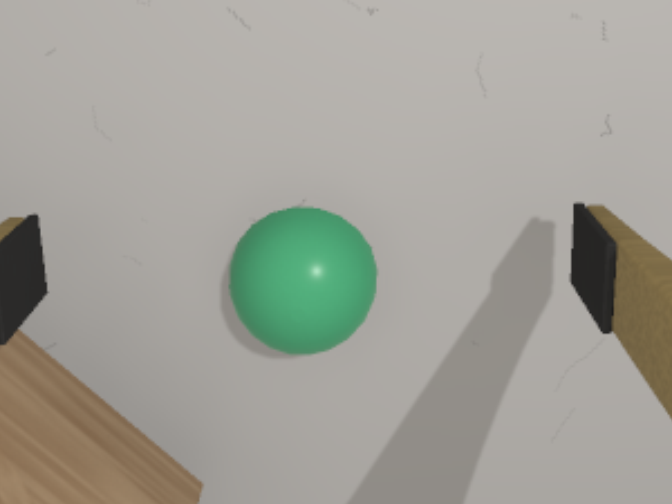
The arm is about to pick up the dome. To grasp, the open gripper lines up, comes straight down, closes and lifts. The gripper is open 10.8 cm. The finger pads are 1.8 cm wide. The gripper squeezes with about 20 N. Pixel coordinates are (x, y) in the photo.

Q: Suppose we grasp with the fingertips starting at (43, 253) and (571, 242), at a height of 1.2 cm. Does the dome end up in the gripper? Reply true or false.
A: false
